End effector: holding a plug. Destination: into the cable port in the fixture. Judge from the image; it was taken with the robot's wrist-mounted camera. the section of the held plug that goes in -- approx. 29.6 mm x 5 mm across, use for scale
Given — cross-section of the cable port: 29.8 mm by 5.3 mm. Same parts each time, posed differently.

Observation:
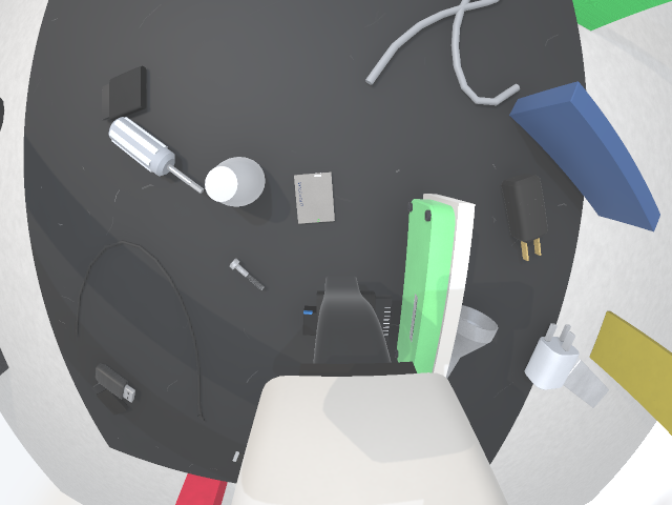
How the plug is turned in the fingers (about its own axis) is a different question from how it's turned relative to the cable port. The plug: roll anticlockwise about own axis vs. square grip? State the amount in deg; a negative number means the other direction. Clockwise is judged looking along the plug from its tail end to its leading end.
0
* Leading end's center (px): (389, 319)
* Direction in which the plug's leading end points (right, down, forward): [1.00, 0.01, 0.01]
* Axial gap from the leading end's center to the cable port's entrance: 15 mm

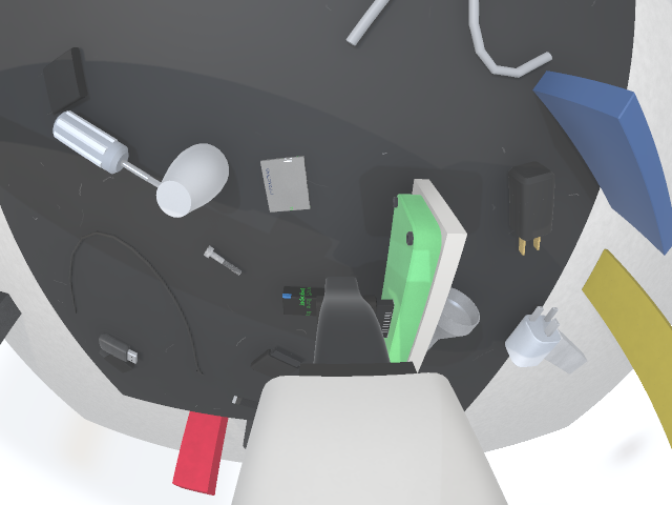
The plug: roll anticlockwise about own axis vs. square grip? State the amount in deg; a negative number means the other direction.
-20
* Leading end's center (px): (389, 319)
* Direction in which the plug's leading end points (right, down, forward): [1.00, 0.01, 0.01]
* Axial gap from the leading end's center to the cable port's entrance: 0 mm

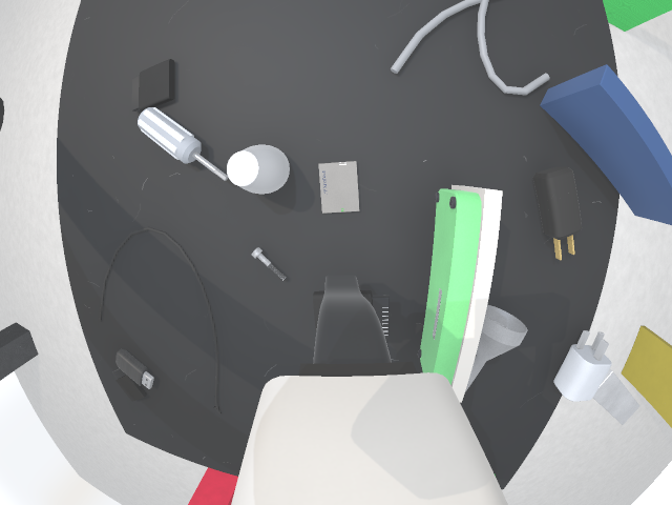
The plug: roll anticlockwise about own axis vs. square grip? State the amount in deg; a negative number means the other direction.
0
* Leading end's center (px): (388, 319)
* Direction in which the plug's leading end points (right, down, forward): [0.99, -0.02, -0.13]
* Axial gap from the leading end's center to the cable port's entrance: 27 mm

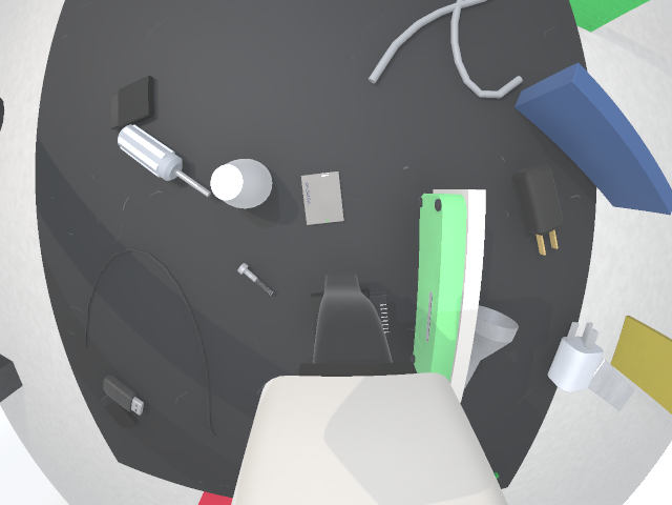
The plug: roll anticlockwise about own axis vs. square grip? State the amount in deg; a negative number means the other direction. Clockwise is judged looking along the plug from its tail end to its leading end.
-1
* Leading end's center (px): (388, 316)
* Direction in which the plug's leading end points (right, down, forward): [0.98, -0.10, -0.17]
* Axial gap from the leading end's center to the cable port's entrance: 23 mm

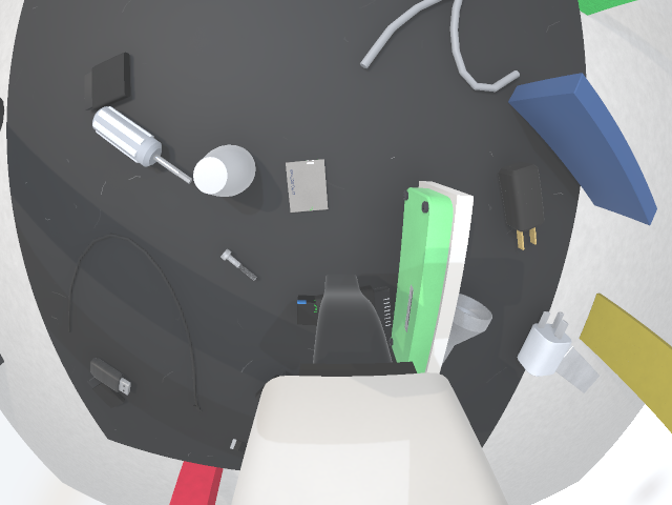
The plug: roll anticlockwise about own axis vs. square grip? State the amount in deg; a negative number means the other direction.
0
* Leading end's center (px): (389, 309)
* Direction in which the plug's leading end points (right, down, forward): [0.98, -0.17, 0.13]
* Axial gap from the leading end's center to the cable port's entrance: 11 mm

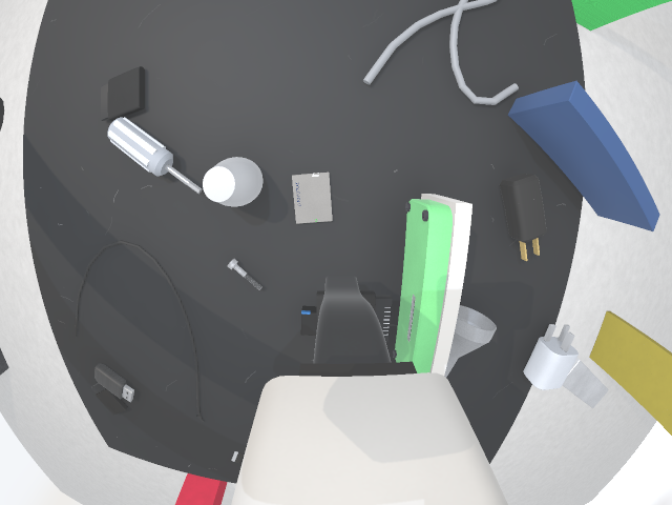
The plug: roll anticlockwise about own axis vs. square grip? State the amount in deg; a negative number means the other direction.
0
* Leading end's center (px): (389, 319)
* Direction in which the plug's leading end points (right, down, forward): [1.00, 0.01, 0.01]
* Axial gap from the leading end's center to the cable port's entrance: 13 mm

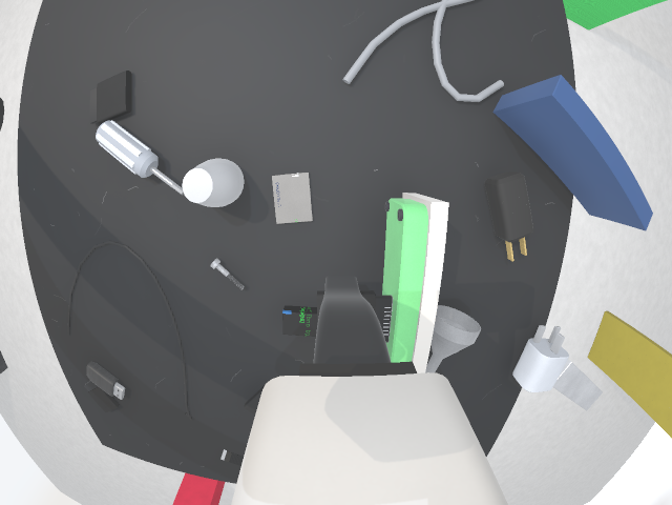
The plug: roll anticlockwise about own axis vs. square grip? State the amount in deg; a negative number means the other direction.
1
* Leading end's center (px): (389, 319)
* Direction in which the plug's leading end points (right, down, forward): [1.00, 0.01, 0.02]
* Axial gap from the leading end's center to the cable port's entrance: 0 mm
